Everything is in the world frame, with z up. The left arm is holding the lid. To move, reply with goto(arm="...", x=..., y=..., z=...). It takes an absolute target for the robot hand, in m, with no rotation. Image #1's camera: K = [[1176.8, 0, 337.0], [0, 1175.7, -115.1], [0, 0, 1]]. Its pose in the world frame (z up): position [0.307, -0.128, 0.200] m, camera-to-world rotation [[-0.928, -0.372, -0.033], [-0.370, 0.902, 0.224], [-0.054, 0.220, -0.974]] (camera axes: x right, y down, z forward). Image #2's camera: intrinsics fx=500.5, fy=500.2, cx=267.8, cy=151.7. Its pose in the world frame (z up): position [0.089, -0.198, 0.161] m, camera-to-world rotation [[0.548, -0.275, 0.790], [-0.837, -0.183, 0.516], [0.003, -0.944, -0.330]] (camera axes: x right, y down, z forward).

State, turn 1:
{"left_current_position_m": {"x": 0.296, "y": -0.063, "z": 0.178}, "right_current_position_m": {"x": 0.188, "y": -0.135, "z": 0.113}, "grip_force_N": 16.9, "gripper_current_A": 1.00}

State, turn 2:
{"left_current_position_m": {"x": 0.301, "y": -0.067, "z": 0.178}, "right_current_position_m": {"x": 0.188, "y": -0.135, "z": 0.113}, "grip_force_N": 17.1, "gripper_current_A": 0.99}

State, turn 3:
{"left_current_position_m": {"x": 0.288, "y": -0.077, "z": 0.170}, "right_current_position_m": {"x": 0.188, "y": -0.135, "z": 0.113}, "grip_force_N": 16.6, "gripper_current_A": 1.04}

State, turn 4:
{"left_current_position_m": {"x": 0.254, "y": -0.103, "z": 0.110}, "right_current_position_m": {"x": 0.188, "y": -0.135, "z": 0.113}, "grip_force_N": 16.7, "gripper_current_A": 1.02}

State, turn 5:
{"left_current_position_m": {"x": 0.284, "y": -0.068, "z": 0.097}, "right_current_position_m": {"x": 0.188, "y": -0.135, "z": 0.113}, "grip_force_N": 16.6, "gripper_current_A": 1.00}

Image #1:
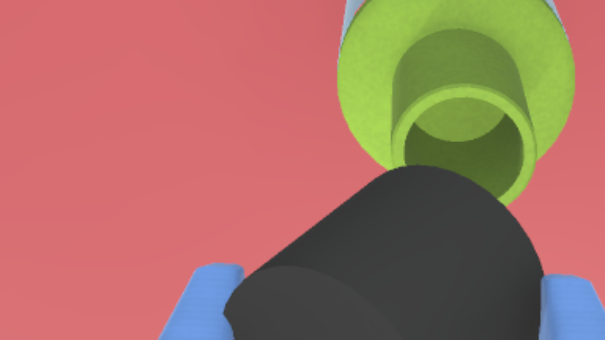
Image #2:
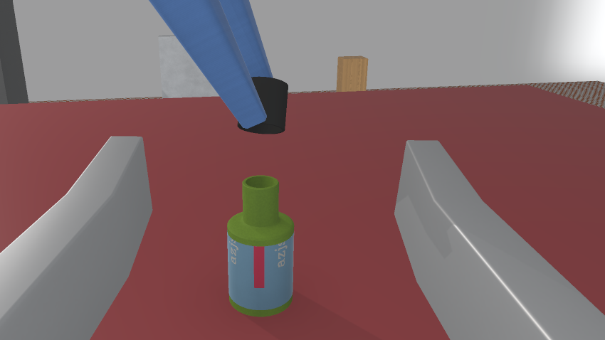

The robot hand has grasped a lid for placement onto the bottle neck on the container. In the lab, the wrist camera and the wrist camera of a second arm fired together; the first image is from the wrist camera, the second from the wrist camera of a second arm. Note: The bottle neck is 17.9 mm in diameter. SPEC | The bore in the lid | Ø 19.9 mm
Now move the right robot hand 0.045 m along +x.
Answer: goto(arm="right", x=0.233, y=-0.135, z=0.113)
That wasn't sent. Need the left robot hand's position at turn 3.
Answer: {"x": 0.288, "y": -0.077, "z": 0.170}
